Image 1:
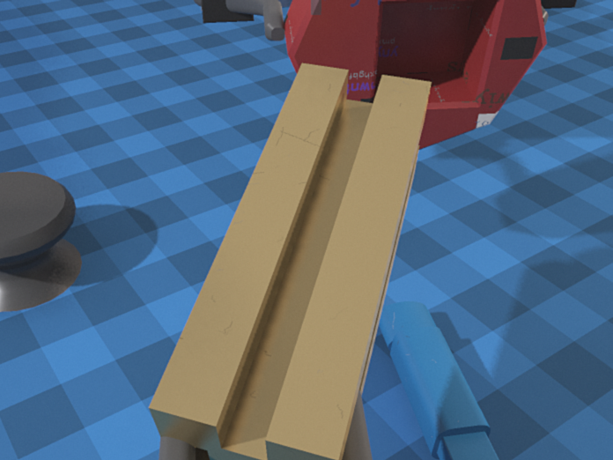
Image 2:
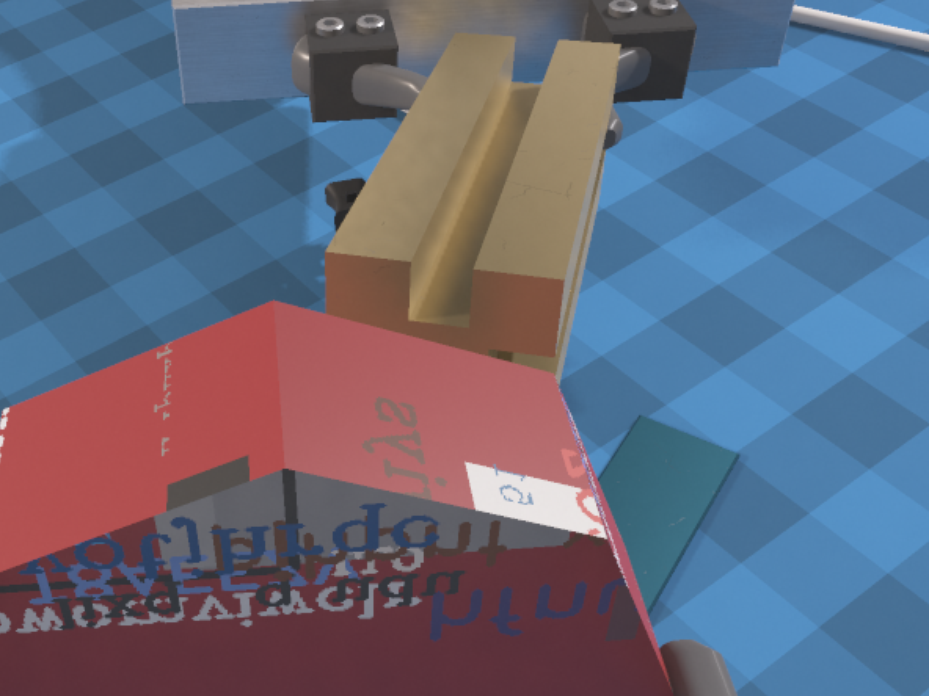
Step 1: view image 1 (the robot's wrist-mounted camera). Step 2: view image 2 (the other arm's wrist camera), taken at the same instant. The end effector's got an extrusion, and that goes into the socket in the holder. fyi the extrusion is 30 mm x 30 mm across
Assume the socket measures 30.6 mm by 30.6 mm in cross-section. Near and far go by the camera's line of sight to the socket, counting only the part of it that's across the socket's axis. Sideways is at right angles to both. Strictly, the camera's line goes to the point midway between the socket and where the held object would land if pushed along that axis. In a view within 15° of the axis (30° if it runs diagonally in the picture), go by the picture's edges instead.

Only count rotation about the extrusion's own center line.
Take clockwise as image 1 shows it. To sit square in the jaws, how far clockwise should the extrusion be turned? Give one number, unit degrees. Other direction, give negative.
1
